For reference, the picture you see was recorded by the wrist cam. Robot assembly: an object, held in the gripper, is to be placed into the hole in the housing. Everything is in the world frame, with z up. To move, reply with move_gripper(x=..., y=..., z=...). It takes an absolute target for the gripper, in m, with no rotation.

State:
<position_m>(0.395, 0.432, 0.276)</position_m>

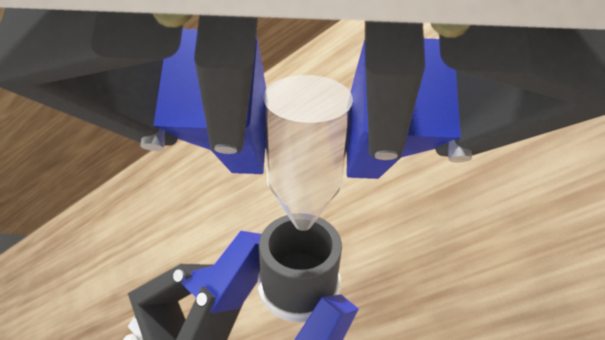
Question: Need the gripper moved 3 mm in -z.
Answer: move_gripper(x=0.395, y=0.432, z=0.273)
